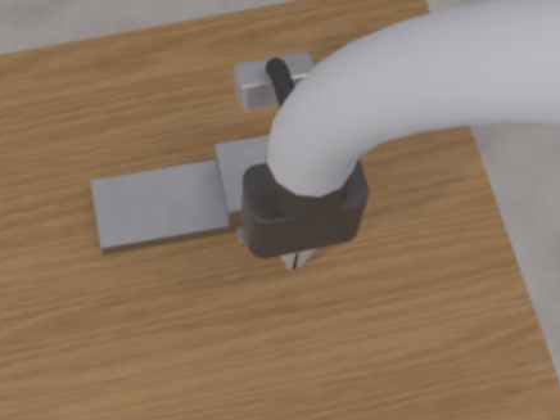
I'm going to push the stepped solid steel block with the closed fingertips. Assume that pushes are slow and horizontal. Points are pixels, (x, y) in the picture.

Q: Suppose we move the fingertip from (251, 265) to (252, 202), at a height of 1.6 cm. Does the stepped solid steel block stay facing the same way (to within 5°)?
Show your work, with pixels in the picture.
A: In the picture, it goes mostly up.
The center of mass is at (210, 194).
The push's line passes right of the center of mass.
Pushing up, right of the center of mass, turns it counterclockwise.
Answer: No.
